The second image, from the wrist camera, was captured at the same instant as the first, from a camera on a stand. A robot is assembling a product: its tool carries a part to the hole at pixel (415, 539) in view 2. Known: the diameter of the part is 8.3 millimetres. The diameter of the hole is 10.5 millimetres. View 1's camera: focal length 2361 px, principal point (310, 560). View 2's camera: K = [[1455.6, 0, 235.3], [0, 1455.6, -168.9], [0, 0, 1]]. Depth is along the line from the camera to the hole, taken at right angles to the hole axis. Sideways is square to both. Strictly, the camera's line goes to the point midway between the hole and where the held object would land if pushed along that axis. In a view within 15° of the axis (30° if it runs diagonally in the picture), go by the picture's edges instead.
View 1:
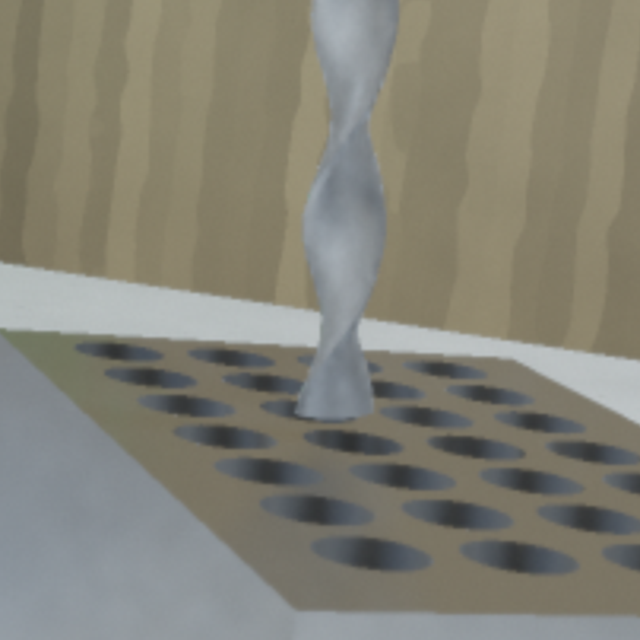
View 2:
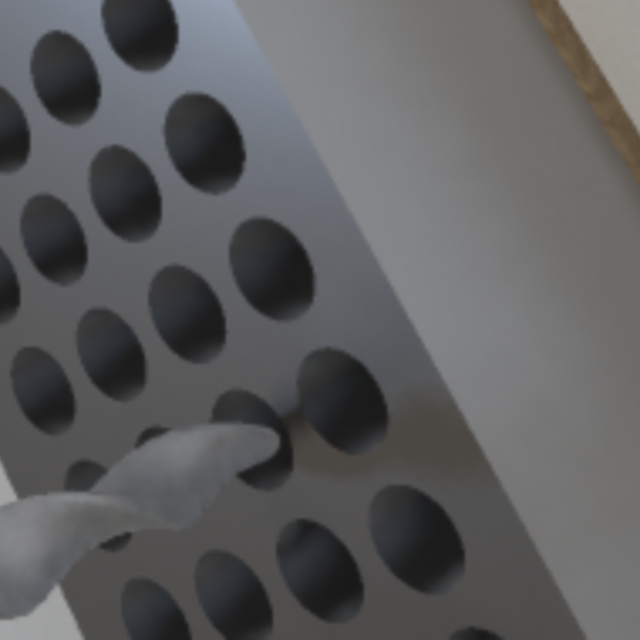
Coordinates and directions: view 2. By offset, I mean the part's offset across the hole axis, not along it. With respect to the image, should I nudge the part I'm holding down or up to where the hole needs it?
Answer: down

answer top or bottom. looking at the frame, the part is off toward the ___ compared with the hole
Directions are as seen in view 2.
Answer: top

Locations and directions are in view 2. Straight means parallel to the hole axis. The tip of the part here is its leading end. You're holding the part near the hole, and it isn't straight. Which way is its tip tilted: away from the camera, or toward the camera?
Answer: away

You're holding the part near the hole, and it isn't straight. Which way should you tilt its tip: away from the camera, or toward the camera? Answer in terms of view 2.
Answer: toward

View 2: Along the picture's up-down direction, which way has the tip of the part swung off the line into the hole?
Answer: Downward

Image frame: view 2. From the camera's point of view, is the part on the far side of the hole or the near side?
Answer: The far side

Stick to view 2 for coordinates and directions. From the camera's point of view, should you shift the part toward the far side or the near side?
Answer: The near side

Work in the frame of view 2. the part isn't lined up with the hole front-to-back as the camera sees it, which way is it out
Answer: back, away from the camera
